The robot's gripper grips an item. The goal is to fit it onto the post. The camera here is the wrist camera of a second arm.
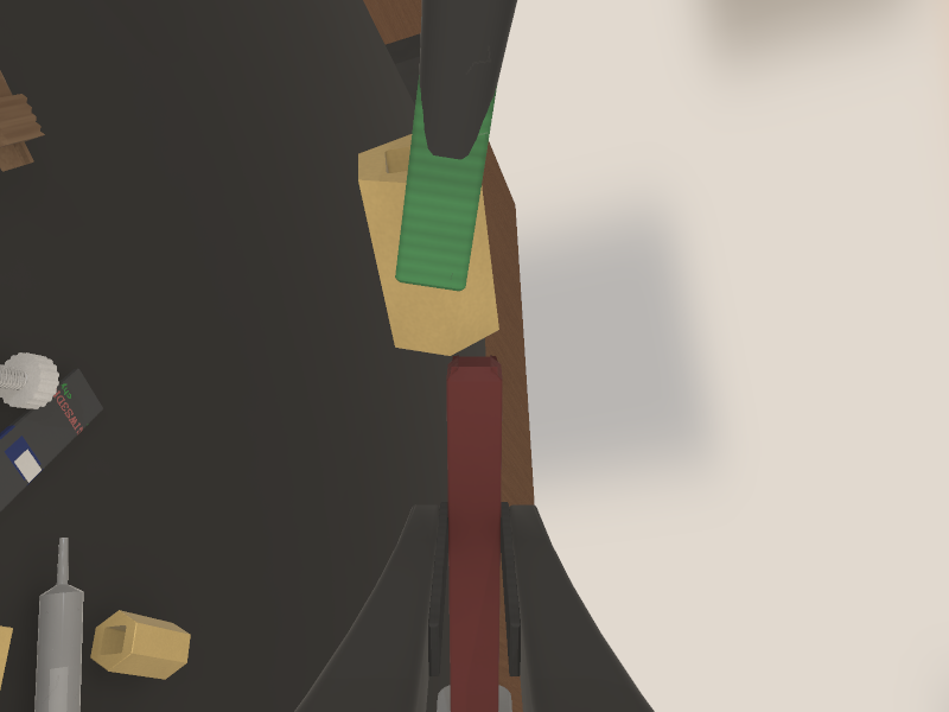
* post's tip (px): (474, 361)
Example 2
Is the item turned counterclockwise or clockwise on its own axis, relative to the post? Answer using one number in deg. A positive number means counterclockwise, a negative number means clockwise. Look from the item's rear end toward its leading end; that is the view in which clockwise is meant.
+6
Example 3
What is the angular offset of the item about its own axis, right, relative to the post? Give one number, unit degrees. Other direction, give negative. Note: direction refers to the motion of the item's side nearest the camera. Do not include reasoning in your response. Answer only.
+6
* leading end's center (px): (444, 323)
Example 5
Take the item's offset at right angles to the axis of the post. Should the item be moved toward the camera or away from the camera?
toward the camera
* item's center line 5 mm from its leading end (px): (440, 300)
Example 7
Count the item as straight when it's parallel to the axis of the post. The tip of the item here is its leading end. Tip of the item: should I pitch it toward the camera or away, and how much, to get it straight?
Toward, 18°
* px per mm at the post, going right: 5.8
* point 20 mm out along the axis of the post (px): (474, 246)
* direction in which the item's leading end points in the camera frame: [0.12, 0.80, 0.59]
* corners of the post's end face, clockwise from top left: (452, 354), (496, 354), (497, 368), (451, 368)
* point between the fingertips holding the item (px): (436, 252)
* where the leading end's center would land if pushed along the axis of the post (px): (445, 344)
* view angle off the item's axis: 57°
